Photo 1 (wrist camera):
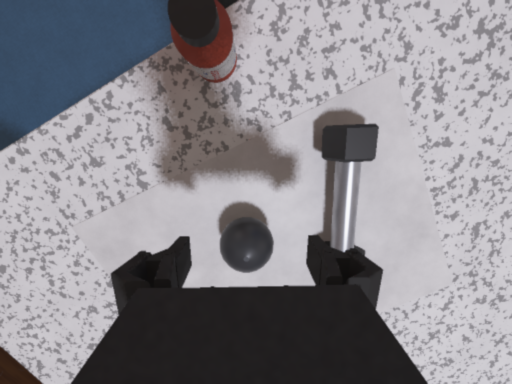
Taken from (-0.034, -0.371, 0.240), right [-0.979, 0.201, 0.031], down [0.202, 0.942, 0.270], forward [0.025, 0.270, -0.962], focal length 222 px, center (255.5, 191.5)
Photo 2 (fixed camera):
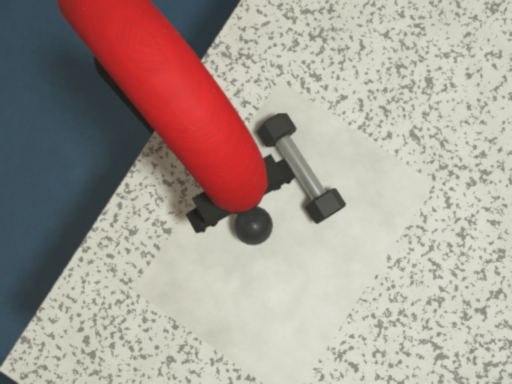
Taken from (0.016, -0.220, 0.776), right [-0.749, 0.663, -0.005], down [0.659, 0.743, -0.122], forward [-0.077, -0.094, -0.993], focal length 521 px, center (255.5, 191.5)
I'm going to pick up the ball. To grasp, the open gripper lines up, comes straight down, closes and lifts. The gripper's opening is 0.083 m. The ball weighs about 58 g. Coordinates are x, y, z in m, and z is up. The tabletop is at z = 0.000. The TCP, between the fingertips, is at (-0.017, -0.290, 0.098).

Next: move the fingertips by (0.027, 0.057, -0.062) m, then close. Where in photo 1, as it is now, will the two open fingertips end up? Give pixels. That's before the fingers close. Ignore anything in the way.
(195, 272) and (274, 271)

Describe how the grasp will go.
A finger catches its edge, and pushes it aside.
